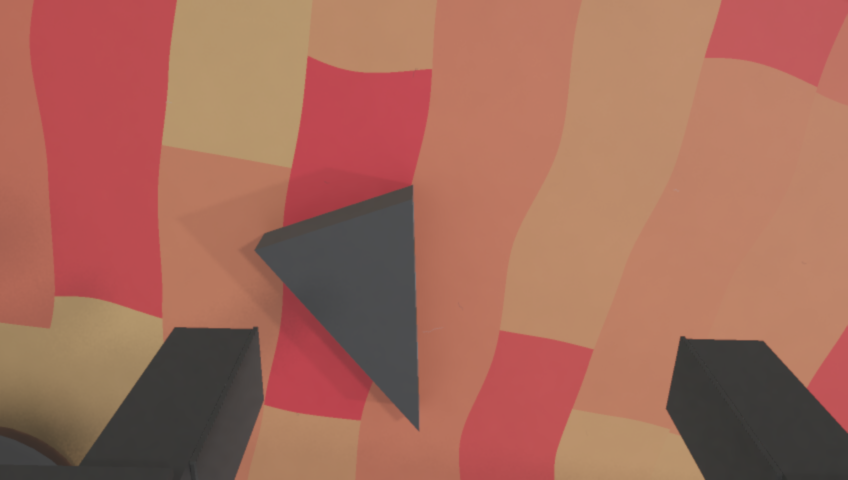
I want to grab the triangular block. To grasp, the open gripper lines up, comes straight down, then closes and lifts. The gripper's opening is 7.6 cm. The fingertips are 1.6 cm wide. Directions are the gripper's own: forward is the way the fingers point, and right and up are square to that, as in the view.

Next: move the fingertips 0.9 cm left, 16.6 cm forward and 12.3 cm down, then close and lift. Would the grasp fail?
No.
